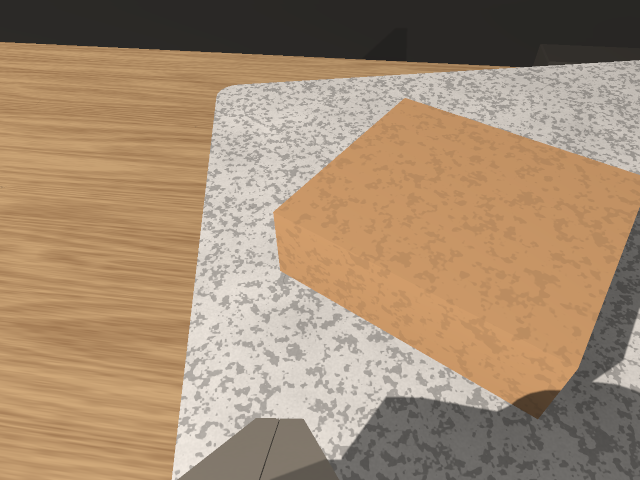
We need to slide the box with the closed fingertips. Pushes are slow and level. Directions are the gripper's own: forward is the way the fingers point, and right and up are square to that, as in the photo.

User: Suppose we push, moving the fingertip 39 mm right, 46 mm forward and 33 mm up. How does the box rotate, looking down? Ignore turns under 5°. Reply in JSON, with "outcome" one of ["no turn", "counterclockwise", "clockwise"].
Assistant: {"outcome": "no turn"}
